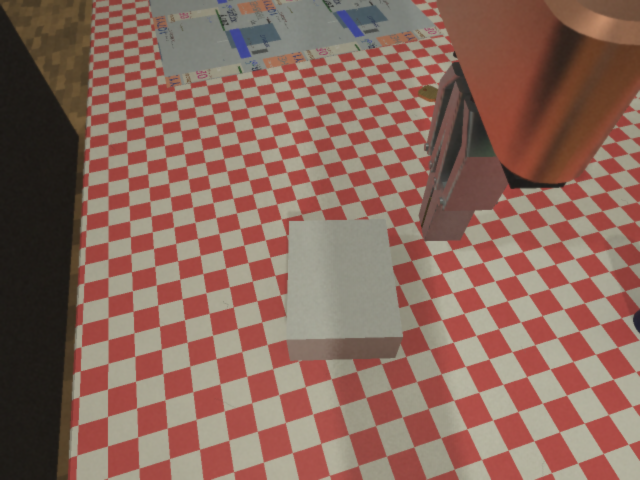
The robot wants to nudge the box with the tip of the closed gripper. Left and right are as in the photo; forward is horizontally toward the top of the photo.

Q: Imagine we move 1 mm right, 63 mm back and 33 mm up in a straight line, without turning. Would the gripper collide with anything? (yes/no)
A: no
